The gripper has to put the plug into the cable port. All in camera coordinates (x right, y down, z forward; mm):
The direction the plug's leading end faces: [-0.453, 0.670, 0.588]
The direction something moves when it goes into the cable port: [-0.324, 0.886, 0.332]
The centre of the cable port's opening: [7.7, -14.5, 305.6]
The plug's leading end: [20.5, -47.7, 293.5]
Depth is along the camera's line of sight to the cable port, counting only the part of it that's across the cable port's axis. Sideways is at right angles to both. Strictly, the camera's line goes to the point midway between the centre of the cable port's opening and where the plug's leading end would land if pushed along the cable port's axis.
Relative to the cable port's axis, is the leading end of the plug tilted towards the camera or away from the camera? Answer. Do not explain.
Away
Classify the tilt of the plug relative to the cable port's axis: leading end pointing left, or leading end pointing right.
Left
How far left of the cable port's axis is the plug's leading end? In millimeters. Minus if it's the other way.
-0.7
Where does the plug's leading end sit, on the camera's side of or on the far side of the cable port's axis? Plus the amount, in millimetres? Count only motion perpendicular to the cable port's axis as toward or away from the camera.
Far side, 0.4 mm
